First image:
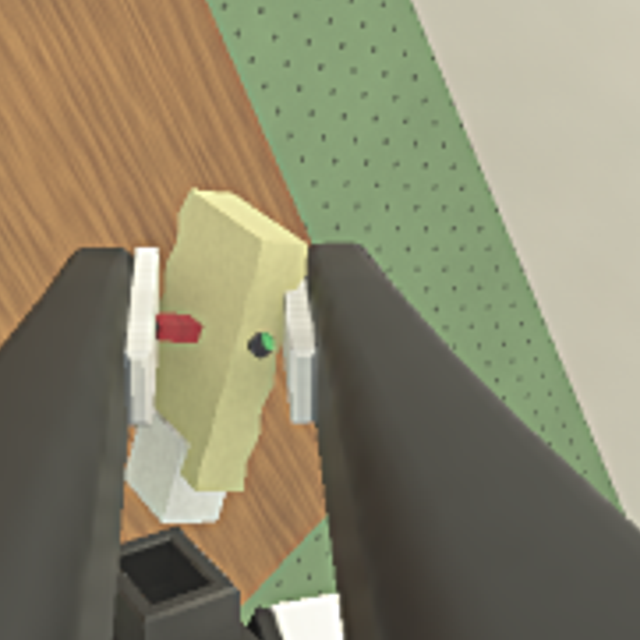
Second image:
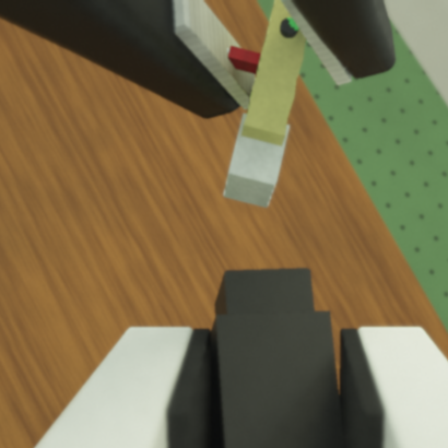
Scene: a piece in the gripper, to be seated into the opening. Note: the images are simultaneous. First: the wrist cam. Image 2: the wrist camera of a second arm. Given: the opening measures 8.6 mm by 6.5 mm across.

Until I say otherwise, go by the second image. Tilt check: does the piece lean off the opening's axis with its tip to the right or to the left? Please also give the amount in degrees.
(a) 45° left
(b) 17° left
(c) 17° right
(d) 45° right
b

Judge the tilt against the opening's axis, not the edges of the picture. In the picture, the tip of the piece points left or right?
left

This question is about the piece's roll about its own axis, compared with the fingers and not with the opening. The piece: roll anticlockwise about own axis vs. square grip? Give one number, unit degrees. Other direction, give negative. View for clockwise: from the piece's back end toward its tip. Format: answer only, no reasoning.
+30
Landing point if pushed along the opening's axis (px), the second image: [255, 272]
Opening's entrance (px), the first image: [161, 569]
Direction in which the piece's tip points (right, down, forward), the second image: [-0.21, 0.94, -0.28]
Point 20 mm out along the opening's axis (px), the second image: [247, 139]

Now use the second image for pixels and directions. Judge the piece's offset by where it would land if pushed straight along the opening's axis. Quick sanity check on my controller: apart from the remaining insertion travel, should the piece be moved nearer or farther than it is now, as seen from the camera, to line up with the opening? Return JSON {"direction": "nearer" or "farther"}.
{"direction": "farther"}

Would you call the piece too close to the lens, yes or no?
Yes
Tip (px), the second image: [248, 191]
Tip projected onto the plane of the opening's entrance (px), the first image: [173, 598]
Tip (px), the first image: [169, 501]
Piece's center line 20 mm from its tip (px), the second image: [282, 50]
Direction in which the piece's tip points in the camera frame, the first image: [-0.24, 0.95, 0.20]
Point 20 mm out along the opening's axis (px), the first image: [154, 386]
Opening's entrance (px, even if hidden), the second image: [260, 284]

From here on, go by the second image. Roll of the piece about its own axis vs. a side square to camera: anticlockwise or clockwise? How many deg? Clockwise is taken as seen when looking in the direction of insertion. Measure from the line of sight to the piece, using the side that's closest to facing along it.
Anticlockwise, 1°

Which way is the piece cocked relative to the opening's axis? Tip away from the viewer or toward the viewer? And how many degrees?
0°
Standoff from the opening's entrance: 11 mm
